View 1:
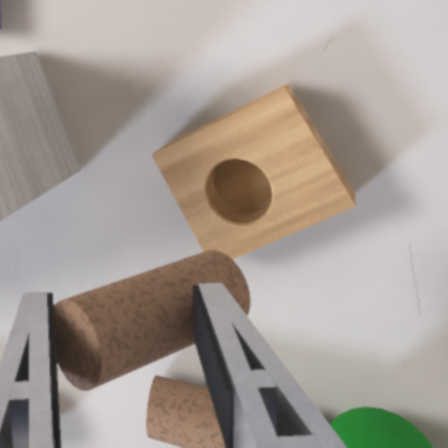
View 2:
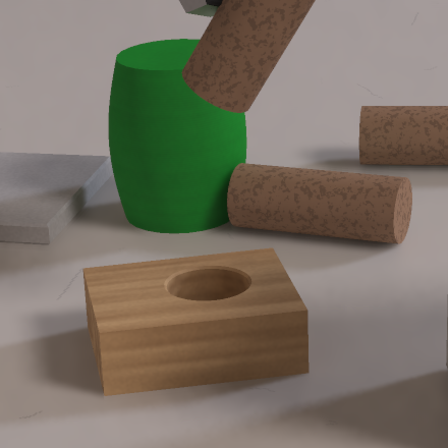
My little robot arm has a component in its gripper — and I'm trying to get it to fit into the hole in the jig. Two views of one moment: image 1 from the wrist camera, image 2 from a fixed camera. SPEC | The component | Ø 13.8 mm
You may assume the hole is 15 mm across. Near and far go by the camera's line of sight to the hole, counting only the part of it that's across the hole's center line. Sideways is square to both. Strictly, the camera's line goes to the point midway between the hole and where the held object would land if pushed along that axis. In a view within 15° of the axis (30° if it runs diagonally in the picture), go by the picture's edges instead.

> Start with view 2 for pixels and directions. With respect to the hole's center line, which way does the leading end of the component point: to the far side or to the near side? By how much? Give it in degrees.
10 degrees to the far side
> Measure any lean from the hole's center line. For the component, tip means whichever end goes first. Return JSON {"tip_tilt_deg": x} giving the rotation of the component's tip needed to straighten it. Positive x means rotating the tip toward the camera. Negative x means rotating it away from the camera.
{"tip_tilt_deg": 10}
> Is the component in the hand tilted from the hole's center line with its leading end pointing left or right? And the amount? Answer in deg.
30 degrees left
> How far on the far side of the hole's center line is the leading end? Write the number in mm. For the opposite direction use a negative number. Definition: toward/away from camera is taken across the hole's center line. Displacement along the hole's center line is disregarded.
10
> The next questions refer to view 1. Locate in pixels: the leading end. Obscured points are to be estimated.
(221, 287)
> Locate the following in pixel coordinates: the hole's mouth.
(238, 191)
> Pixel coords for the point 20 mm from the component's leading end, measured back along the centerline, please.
(146, 316)
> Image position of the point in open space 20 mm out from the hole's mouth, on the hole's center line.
(226, 213)
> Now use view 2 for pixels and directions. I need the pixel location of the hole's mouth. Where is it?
(207, 282)
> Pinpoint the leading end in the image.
(216, 89)
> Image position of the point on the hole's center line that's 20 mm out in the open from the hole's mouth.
(202, 179)
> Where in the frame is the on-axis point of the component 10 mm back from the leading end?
(243, 43)
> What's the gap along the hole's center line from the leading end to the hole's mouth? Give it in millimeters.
33 mm
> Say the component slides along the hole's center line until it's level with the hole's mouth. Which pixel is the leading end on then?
(223, 260)
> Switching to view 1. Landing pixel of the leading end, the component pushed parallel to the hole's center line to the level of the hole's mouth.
(242, 237)
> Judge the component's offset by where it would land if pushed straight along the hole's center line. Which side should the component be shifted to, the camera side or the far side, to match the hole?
The camera side, 9 mm.
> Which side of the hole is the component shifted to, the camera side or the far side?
The far side, 9 mm.
